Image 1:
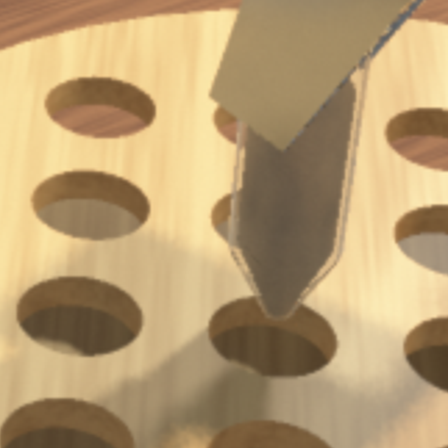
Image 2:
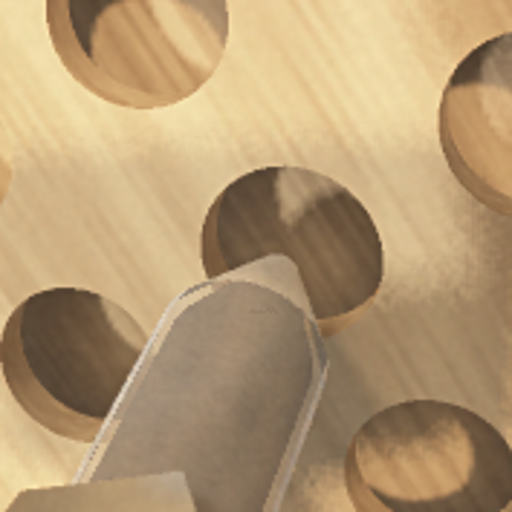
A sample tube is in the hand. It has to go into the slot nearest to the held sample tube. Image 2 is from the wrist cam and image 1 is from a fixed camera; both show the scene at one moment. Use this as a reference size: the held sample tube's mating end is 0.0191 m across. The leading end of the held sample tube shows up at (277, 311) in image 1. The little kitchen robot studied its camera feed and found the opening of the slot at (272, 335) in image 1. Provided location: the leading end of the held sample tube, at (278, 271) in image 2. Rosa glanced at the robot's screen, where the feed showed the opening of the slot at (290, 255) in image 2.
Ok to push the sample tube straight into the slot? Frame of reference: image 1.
No. Swing the sample tube's rear end 3.4 deg right and 9.4 deg away from the camera, pivoting on its leading end. Then push it straight in.
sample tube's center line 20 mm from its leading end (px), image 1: (286, 231)
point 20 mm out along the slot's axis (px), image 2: (245, 320)
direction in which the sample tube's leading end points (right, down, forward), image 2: [0.30, -0.60, 0.74]
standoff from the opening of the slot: 5.6 mm
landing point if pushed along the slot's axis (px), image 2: (290, 254)
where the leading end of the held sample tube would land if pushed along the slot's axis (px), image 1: (272, 335)
